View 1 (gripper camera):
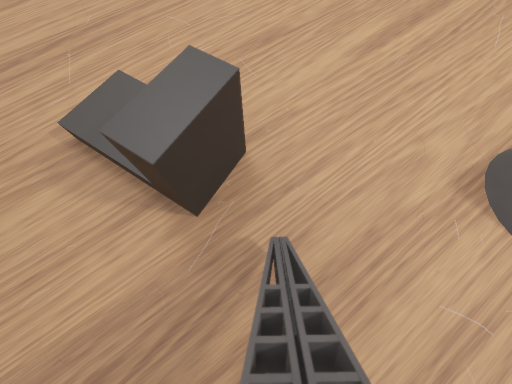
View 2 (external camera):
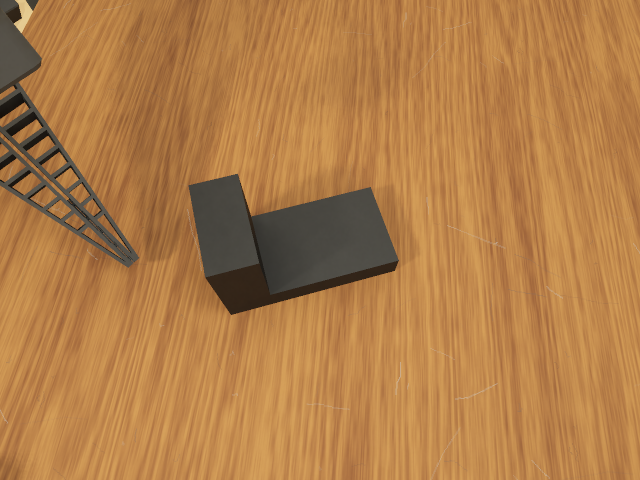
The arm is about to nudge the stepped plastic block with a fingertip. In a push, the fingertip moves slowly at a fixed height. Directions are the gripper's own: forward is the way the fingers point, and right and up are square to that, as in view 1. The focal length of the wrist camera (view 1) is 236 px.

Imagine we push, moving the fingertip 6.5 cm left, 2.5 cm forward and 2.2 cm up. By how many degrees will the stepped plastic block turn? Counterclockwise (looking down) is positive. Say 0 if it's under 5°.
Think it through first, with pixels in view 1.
The push goes from (278, 245) to (147, 180).
In view 1, it goes mostly left.
The center of mass is at (167, 136). Projected to the push's height, it's at (171, 144).
The push's line passes below the center of mass.
Pushing left, below the center of mass, turns it clockwise.
Answer: -29

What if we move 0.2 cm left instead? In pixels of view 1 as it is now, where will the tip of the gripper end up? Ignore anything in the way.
(273, 246)
